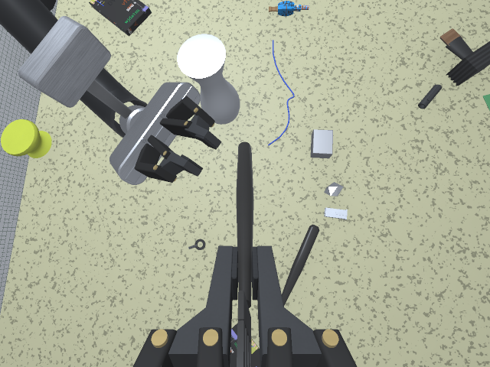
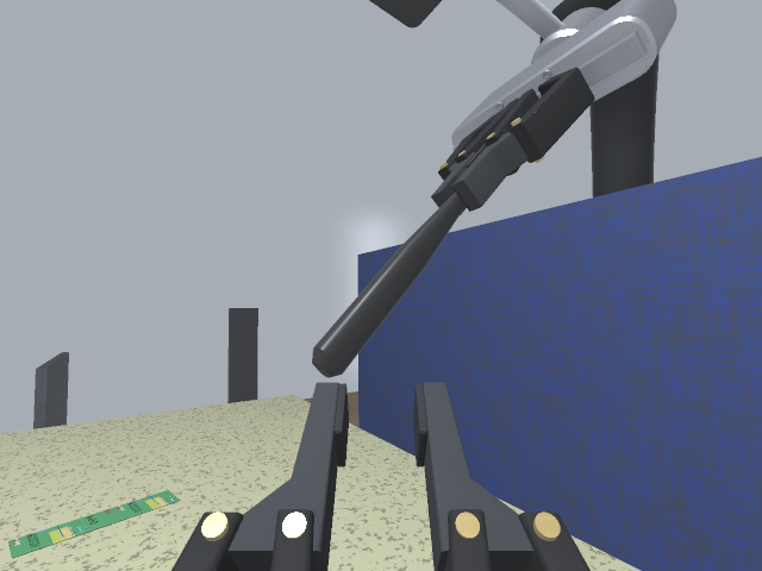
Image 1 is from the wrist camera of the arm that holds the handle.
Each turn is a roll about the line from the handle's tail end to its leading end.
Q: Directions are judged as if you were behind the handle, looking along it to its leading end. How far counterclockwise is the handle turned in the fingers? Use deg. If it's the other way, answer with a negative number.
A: 9
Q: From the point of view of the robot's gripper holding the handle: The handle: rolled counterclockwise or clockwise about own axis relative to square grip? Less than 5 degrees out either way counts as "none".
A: Counterclockwise
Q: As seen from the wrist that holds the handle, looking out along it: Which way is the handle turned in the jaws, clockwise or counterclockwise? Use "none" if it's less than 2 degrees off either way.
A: Counterclockwise
